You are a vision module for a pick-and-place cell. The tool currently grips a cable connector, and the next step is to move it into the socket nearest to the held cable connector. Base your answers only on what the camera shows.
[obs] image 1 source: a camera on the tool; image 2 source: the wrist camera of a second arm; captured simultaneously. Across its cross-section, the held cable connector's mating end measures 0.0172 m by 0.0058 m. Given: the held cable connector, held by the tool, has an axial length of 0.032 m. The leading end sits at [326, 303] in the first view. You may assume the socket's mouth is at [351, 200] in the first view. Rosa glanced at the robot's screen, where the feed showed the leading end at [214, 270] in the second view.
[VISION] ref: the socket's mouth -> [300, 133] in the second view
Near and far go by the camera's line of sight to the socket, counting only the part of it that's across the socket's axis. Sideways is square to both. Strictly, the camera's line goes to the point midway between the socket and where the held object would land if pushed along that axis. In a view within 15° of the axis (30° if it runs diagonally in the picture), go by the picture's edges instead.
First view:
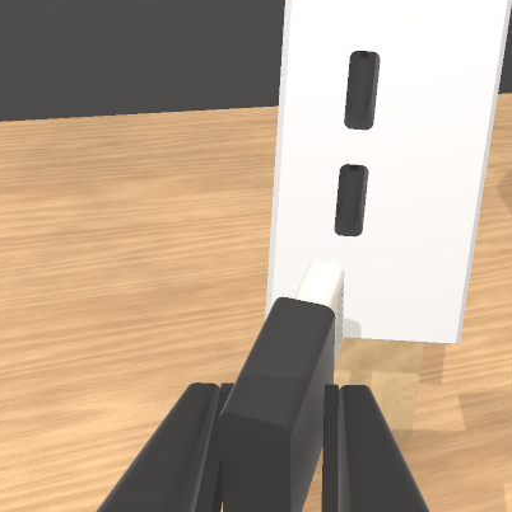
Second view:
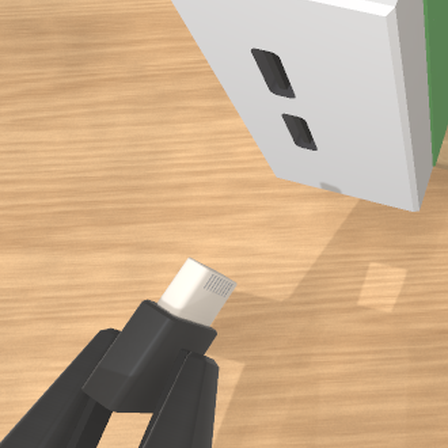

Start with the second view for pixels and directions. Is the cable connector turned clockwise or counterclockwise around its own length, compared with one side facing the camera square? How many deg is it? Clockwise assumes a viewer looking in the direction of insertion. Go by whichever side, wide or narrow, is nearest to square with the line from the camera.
counterclockwise, 27.5°
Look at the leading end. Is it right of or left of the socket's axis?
left
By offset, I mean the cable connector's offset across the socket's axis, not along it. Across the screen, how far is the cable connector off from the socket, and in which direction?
6.0 mm to the left
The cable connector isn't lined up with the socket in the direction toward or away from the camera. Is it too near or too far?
Too near
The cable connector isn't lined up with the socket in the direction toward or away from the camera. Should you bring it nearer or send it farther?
Farther
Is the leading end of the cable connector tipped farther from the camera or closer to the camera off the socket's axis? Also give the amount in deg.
closer, 11.0°
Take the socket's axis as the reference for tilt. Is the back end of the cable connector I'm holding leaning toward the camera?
No.
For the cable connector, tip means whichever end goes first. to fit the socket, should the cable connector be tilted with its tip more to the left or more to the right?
left
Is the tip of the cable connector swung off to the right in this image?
Yes.
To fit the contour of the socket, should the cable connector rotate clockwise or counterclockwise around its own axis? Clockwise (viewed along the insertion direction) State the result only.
clockwise
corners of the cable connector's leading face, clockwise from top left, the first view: [309, 257], [344, 264], [342, 347], [309, 340]
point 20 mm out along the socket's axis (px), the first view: [352, 255]
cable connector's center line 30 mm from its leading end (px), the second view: [131, 393]
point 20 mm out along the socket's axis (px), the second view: [271, 204]
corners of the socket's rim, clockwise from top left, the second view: [279, 112], [304, 118], [318, 152], [296, 146]
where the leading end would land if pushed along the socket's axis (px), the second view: [277, 121]
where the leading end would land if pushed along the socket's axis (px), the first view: [329, 185]
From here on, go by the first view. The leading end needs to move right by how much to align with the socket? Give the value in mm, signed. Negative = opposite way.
+4.7
